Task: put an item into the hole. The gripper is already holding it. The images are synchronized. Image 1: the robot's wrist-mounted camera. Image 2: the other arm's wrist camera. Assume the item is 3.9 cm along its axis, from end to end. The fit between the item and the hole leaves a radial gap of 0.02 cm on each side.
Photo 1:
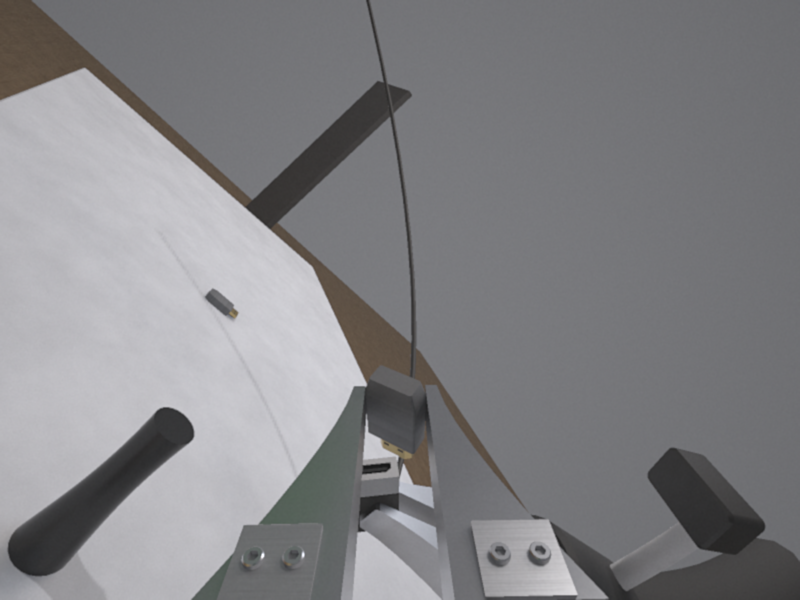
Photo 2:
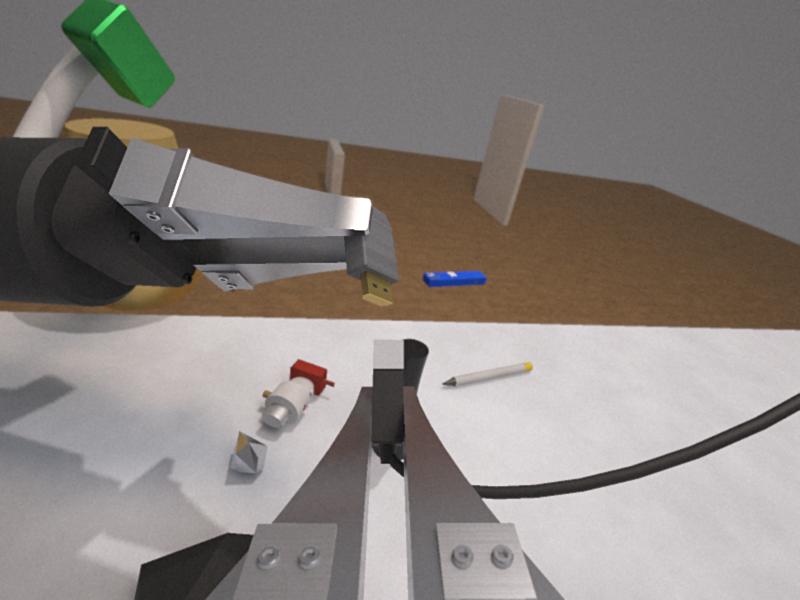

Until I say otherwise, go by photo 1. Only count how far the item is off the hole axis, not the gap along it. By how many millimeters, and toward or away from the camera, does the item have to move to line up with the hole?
3.6 mm away from the camera.

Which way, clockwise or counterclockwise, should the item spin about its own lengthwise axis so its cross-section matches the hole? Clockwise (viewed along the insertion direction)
Counterclockwise

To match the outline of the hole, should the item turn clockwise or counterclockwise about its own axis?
Counterclockwise

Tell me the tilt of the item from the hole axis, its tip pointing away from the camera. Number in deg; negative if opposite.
7

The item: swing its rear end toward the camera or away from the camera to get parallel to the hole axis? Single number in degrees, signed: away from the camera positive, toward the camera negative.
7

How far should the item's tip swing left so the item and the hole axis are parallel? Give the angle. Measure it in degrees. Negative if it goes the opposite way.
1

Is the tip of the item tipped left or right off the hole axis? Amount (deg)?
Right, 1 degree
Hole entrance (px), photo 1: [373, 468]
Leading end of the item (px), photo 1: [396, 449]
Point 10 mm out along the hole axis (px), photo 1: [373, 451]
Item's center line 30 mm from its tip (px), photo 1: [395, 397]
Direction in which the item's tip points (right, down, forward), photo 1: [0.01, 0.81, 0.59]
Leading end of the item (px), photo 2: [376, 300]
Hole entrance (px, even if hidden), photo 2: [388, 347]
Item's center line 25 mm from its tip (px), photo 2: [369, 240]
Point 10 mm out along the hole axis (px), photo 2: [388, 321]
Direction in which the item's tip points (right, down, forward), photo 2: [0.13, 0.91, -0.39]
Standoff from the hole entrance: 14.7 mm
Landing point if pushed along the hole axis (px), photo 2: [375, 340]
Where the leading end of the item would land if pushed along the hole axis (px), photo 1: [396, 475]
